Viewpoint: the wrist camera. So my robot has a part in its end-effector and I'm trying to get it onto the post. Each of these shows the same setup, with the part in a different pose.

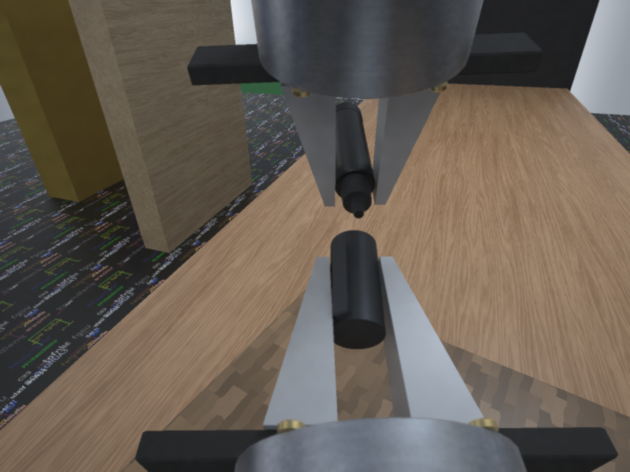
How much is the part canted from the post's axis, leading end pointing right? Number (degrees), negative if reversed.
2.8
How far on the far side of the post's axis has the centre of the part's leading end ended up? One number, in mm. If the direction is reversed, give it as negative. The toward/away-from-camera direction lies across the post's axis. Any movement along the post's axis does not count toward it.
4.6
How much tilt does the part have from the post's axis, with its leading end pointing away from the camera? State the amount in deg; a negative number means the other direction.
0.6

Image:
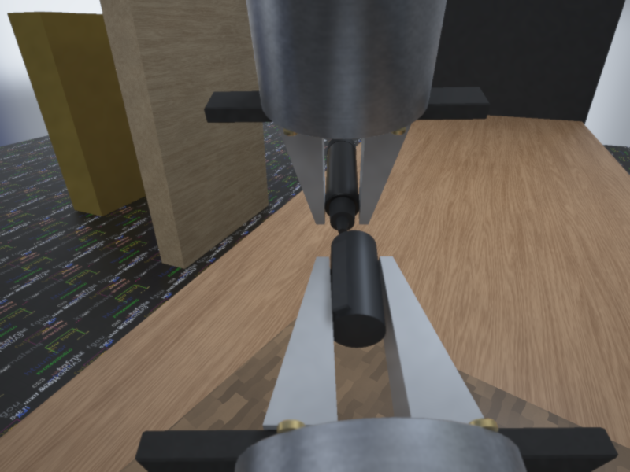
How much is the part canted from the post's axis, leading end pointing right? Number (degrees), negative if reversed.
0.0
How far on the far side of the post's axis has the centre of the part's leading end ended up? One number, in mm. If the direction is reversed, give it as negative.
-13.3
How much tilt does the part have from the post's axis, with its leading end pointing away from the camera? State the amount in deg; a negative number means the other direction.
0.0

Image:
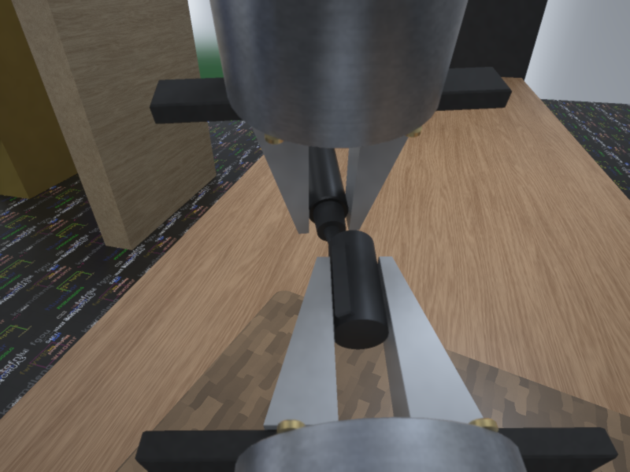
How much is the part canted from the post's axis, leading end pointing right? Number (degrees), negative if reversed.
4.4
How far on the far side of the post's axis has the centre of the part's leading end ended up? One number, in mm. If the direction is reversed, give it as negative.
-1.0
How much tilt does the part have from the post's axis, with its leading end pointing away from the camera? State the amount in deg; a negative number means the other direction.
2.9
